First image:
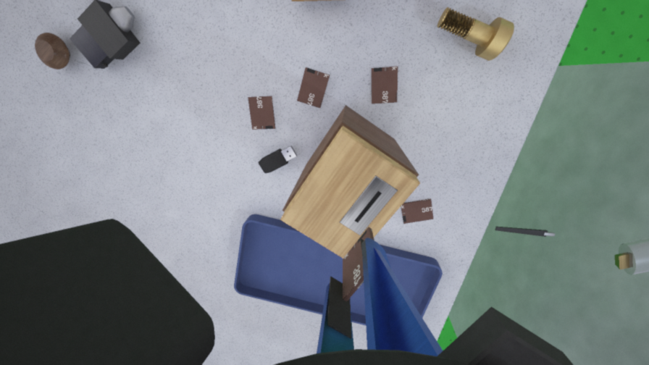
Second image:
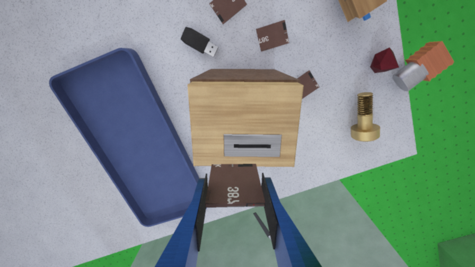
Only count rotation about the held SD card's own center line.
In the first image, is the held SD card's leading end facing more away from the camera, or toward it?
Away
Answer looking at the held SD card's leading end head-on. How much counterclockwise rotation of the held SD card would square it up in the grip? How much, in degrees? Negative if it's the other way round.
0
